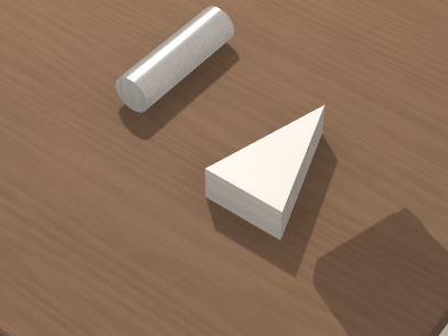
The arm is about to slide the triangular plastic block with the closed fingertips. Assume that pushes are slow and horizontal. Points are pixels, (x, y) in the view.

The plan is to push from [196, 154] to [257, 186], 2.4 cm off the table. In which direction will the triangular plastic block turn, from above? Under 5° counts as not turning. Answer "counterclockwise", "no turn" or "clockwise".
counterclockwise
